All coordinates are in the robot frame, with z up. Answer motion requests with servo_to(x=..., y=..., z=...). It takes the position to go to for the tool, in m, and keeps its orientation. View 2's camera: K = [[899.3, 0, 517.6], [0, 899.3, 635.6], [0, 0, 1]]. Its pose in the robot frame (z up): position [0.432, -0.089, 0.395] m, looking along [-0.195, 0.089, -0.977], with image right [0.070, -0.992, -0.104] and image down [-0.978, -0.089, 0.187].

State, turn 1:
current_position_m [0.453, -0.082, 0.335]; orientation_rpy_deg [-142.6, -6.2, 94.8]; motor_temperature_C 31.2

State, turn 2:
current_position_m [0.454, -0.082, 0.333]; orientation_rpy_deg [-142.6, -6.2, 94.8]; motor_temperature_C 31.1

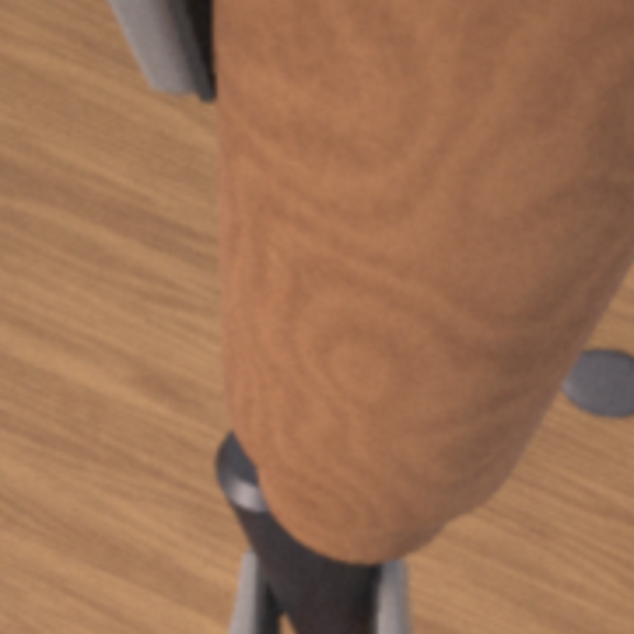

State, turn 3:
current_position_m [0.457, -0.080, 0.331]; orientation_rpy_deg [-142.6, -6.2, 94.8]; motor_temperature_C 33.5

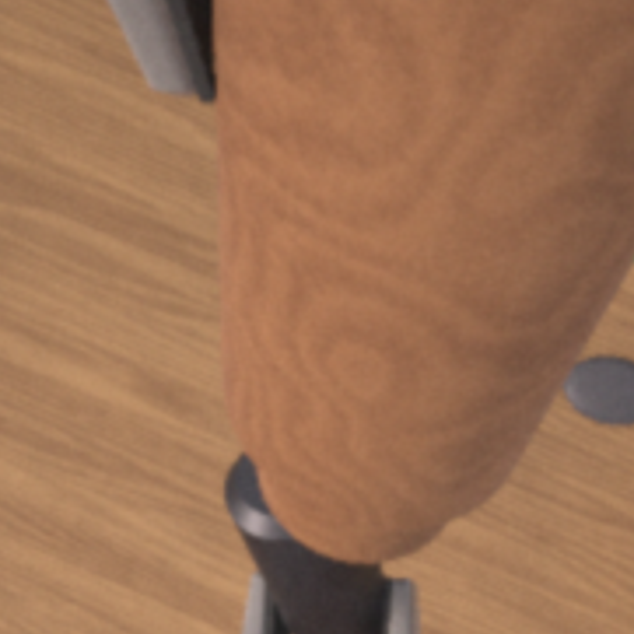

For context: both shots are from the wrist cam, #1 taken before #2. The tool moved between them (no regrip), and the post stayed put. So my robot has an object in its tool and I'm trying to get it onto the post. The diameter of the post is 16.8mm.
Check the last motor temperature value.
33.5 C
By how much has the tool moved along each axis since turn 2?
[0.003, 0.002, -0.002]
